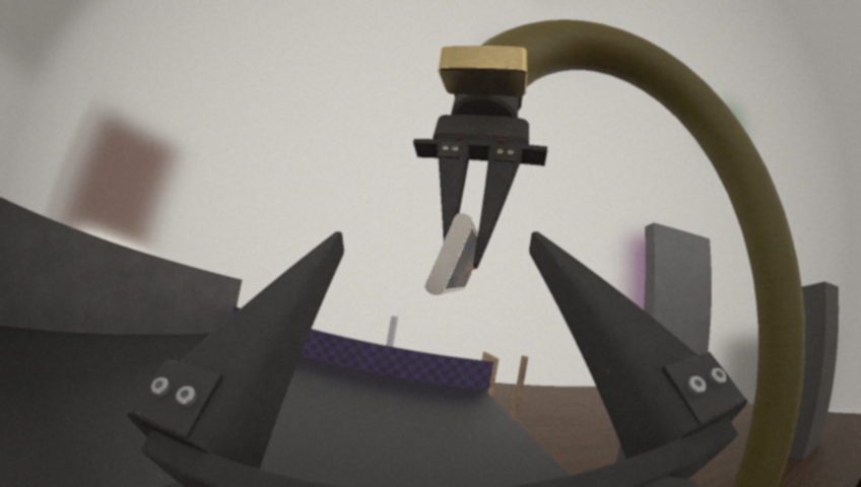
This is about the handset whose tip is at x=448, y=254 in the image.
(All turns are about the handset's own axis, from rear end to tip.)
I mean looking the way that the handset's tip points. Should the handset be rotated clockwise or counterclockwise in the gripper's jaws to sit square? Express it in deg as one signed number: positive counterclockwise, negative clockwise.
-17
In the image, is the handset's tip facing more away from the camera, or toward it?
toward
